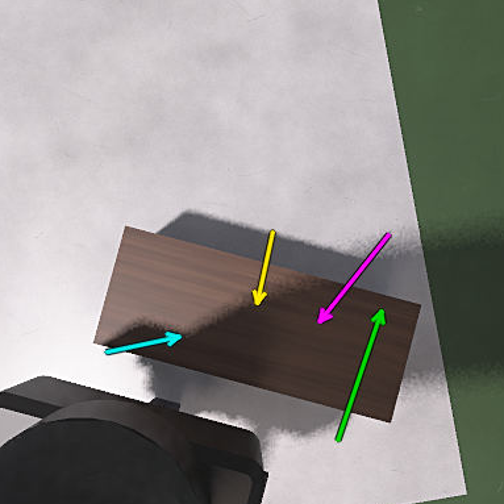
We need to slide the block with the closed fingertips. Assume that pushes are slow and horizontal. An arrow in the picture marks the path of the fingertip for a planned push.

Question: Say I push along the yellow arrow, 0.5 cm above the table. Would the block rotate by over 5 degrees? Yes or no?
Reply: No
